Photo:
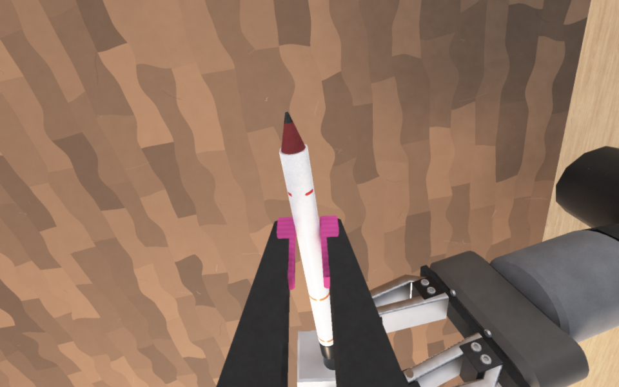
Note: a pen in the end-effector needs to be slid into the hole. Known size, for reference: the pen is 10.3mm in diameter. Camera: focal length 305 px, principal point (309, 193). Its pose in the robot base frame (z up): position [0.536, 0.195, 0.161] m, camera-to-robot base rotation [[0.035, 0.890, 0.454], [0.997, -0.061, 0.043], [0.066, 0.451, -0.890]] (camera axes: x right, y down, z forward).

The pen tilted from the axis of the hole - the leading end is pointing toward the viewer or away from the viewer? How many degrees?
away, 1°
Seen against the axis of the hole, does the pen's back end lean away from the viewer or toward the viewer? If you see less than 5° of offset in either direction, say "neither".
neither
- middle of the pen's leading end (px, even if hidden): (330, 351)
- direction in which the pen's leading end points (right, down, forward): [0.14, 0.83, 0.54]
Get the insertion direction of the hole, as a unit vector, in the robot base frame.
[1.00, 0.00, -0.10]
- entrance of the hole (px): (333, 359)
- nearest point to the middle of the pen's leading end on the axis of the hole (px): (333, 353)
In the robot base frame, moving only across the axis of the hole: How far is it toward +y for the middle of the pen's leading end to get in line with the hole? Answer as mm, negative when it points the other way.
1.8
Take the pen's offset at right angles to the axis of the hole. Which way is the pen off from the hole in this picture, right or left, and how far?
Left, 2.0 mm
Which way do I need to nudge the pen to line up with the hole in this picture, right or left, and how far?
Right, 2.0 mm
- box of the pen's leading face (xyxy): [323, 344, 337, 358]
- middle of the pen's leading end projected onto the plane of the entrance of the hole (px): (330, 357)
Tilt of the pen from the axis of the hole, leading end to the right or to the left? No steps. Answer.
right
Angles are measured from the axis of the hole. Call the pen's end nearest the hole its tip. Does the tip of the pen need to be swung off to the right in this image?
No.
